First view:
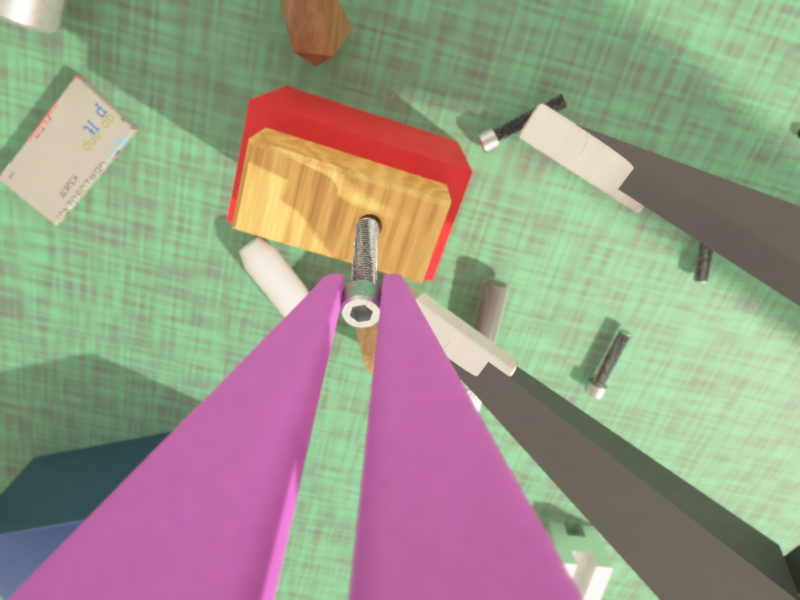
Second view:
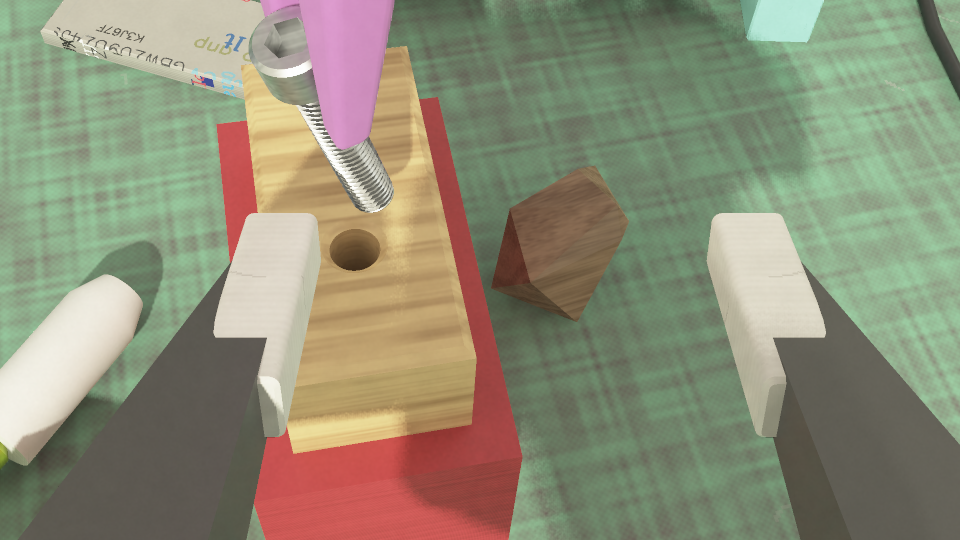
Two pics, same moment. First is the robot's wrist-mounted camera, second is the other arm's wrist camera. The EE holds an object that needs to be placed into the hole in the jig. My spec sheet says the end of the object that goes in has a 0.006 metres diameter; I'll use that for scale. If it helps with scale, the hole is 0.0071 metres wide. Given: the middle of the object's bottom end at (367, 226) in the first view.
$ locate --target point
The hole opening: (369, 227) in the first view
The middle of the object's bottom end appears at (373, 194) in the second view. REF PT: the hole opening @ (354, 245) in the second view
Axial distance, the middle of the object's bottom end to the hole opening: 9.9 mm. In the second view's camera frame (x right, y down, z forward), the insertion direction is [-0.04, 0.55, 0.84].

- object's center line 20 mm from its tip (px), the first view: (364, 272)
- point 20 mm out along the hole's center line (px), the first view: (364, 251)
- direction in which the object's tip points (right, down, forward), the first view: [0.00, -0.64, 0.77]
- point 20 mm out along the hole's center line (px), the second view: (346, 154)
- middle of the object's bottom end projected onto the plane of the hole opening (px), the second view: (376, 236)
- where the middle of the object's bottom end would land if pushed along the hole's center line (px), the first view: (369, 215)

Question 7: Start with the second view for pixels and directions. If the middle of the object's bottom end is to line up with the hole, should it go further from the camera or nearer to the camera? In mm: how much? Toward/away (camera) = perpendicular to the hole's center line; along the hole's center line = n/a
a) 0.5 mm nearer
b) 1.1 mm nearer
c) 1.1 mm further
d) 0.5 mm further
b

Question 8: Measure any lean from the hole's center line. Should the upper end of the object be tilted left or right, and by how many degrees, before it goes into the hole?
Right, 13 degrees

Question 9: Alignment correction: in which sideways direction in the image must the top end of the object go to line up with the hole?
Right

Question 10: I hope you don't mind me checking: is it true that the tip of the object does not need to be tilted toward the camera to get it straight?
No

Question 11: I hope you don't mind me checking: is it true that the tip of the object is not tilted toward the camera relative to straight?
Yes

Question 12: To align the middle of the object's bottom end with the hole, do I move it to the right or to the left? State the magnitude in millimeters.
3.1 mm left

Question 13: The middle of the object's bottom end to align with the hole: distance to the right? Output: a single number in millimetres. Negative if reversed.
-3.1

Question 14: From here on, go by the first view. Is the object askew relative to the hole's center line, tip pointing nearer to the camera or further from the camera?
nearer
